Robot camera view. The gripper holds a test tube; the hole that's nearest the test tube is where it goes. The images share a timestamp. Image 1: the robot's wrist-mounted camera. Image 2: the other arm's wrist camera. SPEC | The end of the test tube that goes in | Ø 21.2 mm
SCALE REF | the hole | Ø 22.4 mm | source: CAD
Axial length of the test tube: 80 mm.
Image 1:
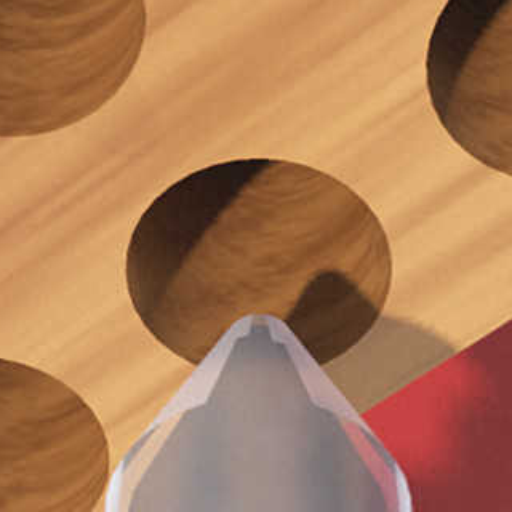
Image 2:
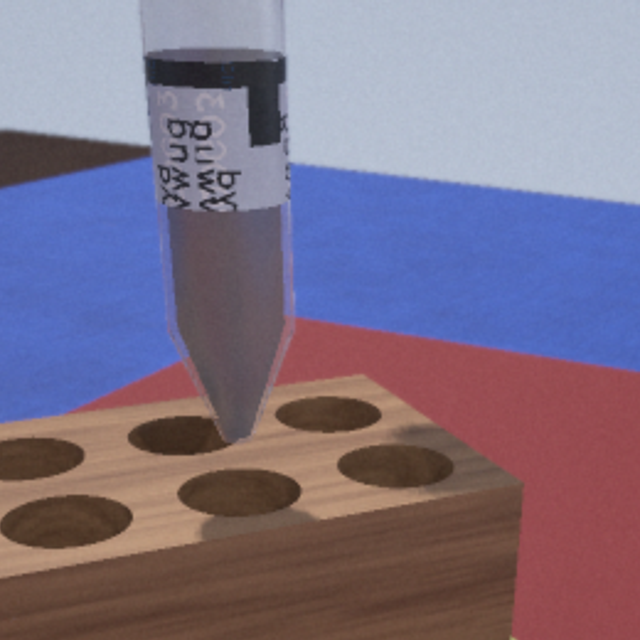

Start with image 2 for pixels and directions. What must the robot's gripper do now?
It's lined up and straight, so guide it straight in.
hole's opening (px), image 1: (258, 271)
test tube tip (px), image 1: (259, 341)
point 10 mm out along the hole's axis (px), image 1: (258, 347)
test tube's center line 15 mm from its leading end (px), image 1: (258, 475)
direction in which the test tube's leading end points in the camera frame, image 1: [0.01, -0.43, 0.90]
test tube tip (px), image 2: (238, 438)
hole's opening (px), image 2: (239, 491)
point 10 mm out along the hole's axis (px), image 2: (237, 438)
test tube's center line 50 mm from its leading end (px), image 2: (219, 125)
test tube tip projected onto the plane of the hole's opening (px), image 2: (240, 490)
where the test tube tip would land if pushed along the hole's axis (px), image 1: (259, 267)
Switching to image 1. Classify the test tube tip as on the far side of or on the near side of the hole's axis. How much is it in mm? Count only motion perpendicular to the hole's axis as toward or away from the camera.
near side, 0.4 mm
